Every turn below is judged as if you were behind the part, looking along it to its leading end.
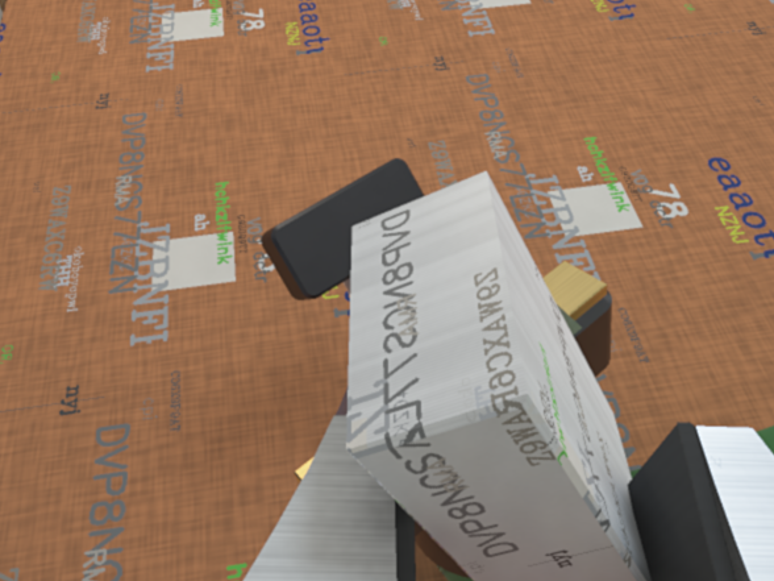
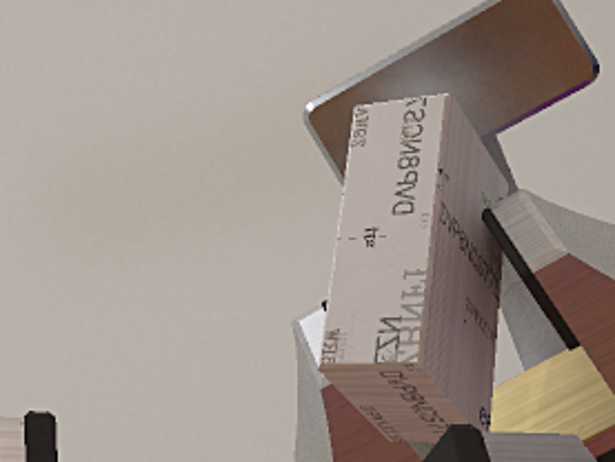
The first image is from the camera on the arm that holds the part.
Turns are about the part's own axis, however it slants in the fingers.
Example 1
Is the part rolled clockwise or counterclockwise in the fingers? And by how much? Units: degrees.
31° counterclockwise
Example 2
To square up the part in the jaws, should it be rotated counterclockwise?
no
